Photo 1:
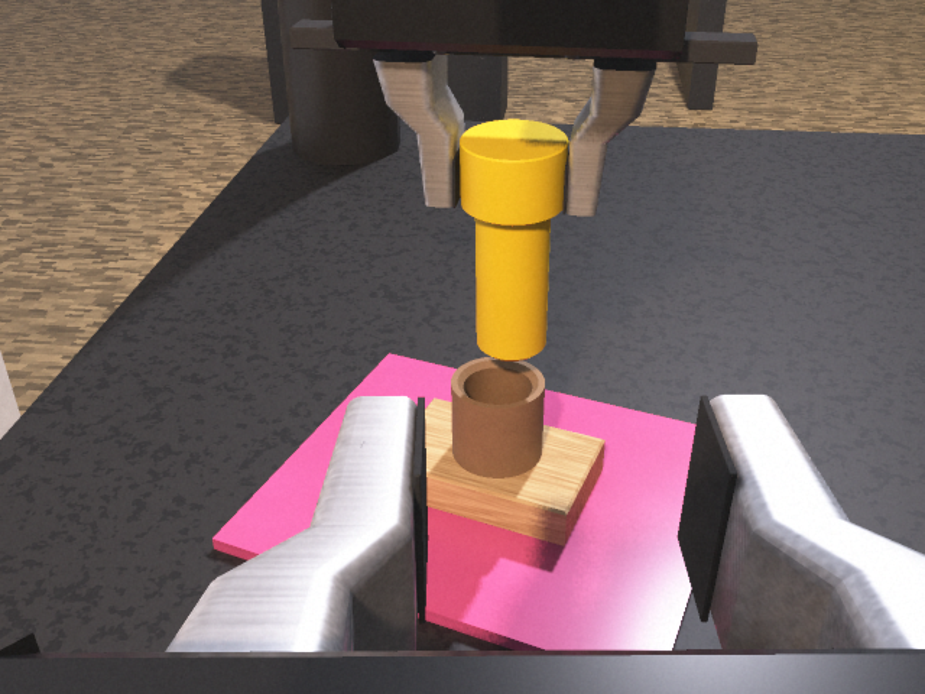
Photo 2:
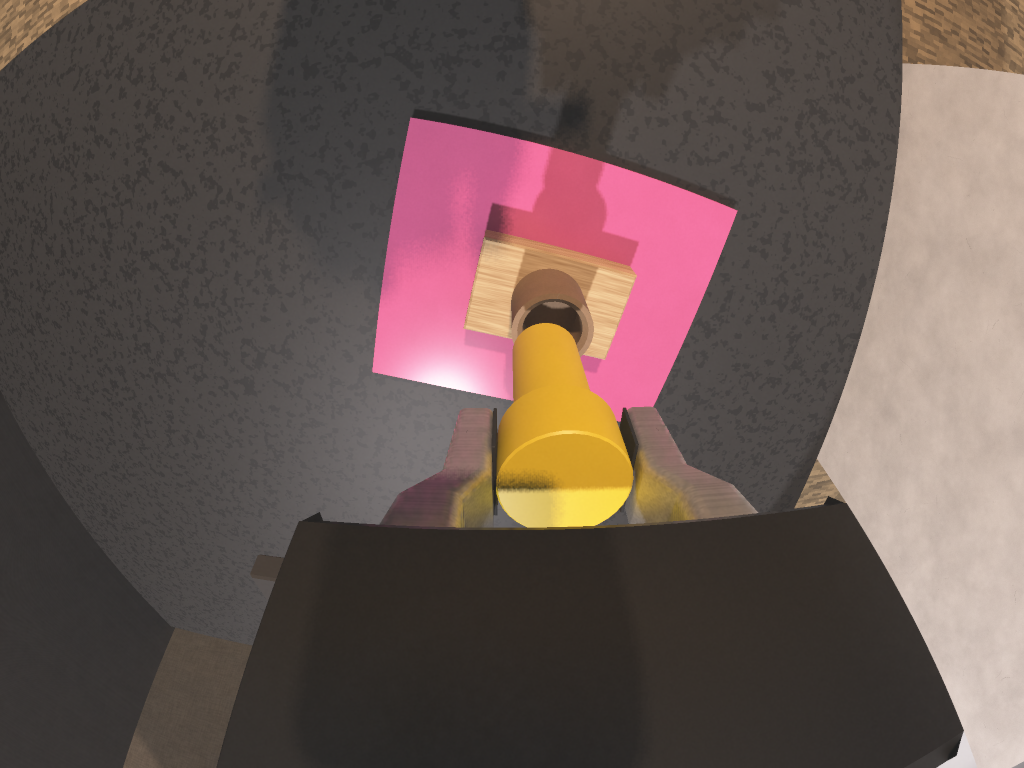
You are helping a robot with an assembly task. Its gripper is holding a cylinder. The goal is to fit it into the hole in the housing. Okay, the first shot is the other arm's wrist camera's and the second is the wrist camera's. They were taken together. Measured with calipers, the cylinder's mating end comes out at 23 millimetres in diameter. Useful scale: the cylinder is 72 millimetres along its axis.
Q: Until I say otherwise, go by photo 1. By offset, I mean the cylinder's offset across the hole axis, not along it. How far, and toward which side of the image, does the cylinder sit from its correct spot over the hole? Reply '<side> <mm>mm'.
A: right 4.3mm
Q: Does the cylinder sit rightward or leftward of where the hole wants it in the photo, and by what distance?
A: Rightward, 4.3 mm
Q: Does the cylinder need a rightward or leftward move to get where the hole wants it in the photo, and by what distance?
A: Leftward, 4.3 mm
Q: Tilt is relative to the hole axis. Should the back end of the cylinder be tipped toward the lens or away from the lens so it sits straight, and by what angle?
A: Away from the lens, 3°
